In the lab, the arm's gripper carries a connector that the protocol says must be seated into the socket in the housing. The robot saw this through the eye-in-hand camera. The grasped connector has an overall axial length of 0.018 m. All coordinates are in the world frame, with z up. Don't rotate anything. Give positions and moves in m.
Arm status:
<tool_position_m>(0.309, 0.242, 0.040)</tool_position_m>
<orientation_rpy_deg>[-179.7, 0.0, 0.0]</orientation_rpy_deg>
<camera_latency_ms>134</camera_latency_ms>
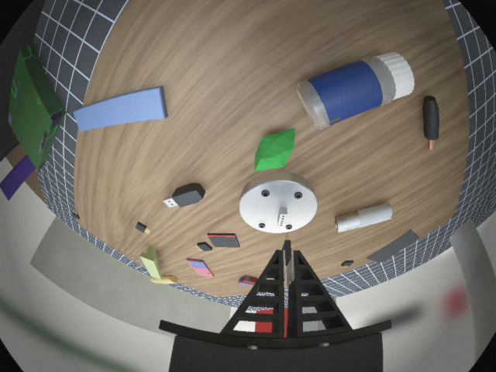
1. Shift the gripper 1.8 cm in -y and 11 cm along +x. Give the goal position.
(0.419, 0.224, 0.040)
